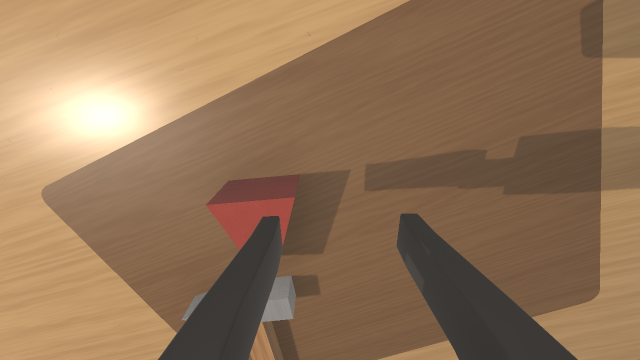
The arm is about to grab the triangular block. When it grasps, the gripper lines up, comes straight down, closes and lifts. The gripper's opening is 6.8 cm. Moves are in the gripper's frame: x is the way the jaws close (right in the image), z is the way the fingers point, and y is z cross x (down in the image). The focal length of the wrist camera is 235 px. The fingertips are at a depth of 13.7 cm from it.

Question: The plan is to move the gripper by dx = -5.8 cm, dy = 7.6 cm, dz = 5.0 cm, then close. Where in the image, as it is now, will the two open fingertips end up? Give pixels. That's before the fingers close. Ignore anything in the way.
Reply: [232, 272] and [307, 270]

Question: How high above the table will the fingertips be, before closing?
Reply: 2.0 cm

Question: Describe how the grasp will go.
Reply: It's held firmly, and lifts cleanly.
